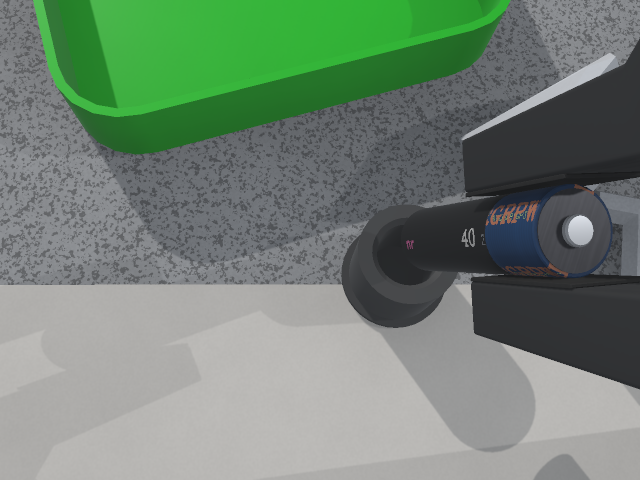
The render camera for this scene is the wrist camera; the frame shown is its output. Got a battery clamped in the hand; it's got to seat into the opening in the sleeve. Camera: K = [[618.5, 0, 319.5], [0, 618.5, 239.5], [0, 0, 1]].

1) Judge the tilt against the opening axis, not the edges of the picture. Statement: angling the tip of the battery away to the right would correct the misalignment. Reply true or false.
true
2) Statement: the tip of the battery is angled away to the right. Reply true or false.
false
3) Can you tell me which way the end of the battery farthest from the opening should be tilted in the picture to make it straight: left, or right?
Left
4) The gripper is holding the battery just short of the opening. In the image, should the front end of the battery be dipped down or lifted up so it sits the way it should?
down
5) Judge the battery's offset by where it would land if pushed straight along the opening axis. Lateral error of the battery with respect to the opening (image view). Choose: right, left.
Right
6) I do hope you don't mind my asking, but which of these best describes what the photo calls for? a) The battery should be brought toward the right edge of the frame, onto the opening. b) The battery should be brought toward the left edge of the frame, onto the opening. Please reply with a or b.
b
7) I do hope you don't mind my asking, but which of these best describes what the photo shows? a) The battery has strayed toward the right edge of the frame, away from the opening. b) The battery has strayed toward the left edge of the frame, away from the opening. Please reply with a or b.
a
